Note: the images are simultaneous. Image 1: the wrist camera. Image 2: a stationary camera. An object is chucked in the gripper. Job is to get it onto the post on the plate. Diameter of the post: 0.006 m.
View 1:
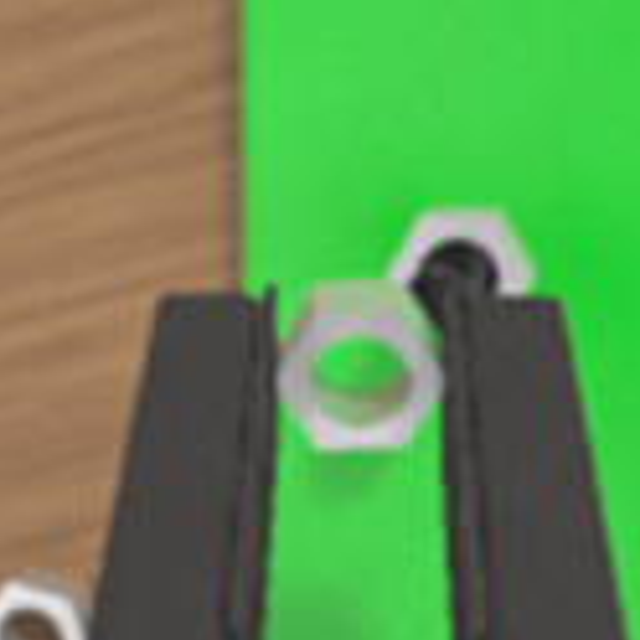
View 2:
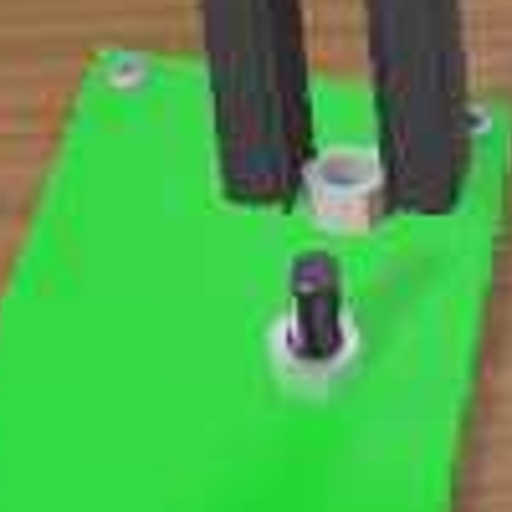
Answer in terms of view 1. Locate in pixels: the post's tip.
[437, 310]
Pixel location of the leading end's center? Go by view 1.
[360, 345]
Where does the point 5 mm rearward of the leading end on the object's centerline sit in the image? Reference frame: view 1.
[359, 381]
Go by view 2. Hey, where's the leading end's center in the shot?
[352, 210]
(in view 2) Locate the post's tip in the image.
[316, 269]
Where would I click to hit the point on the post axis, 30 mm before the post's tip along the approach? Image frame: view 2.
[318, 81]
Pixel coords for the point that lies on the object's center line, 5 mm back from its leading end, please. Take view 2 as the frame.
[348, 171]
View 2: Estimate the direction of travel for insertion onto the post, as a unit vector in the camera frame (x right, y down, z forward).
[-0.02, 0.81, 0.59]
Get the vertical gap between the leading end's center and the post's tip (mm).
10.0 mm
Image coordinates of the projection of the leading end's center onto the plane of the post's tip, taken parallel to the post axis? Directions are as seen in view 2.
[351, 270]
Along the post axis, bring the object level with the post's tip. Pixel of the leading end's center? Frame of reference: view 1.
[383, 316]
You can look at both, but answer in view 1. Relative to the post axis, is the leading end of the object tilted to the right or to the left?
left
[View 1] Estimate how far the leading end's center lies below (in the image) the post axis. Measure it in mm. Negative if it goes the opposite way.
0.6
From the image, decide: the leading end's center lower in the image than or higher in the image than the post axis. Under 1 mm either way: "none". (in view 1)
none
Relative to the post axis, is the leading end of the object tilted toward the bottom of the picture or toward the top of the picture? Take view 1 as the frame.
up
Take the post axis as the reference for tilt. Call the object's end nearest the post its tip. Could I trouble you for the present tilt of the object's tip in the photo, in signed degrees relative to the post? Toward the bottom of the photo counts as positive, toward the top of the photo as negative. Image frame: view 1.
-15°
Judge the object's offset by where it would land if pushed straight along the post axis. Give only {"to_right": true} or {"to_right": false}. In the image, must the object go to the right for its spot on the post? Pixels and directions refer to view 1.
{"to_right": true}
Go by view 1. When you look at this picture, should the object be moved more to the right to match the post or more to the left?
right
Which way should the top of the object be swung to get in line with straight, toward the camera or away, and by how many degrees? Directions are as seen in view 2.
Toward the camera, 17°
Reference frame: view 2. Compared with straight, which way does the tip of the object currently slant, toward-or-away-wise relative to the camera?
Toward the camera
